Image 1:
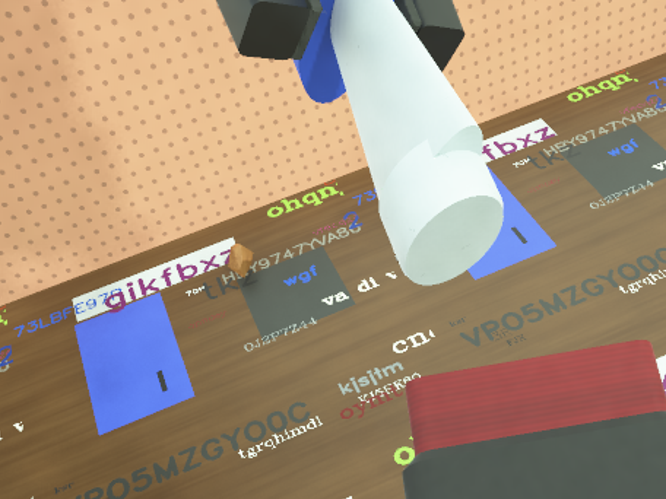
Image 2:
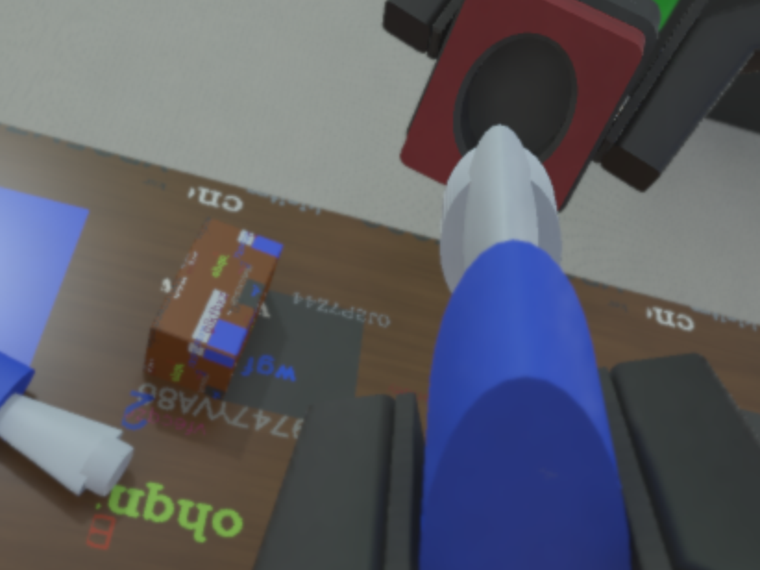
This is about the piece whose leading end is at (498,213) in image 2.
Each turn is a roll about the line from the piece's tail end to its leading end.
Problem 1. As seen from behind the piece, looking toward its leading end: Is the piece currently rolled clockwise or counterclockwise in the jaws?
Clockwise

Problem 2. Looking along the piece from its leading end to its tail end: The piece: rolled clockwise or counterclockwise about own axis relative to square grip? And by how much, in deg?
Counterclockwise, 7°

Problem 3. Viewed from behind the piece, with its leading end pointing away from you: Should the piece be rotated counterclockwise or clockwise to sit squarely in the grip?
Counterclockwise
